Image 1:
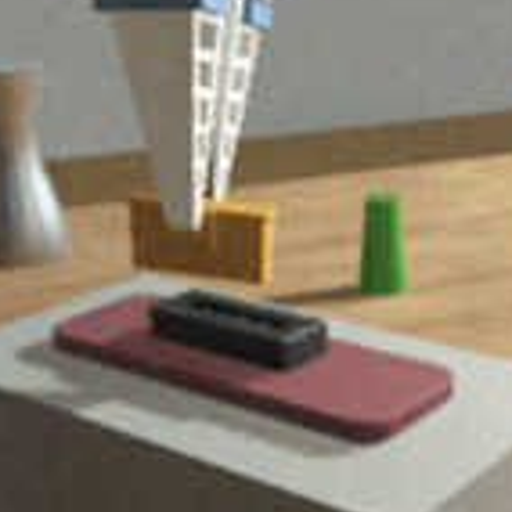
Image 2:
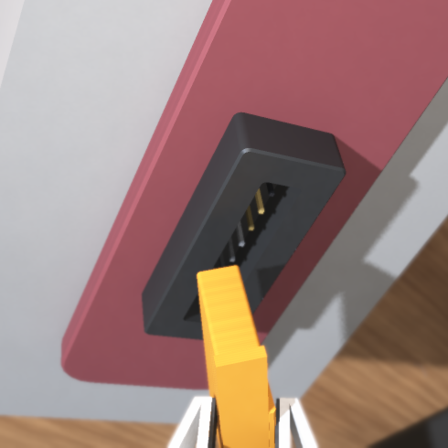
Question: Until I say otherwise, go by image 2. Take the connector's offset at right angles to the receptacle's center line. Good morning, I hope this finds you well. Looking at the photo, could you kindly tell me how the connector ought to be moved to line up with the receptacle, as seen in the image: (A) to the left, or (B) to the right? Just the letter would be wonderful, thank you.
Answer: B
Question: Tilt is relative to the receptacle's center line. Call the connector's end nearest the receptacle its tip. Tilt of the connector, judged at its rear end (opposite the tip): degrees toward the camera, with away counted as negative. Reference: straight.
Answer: 5°
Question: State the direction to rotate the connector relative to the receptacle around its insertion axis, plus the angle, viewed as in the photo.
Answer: clockwise, 24°
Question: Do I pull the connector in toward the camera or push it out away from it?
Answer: Pull it in toward the camera, 9.8 mm.
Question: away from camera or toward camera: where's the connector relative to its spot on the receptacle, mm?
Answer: away from camera, 9.8 mm
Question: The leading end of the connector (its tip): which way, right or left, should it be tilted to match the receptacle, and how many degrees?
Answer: Right, 4°
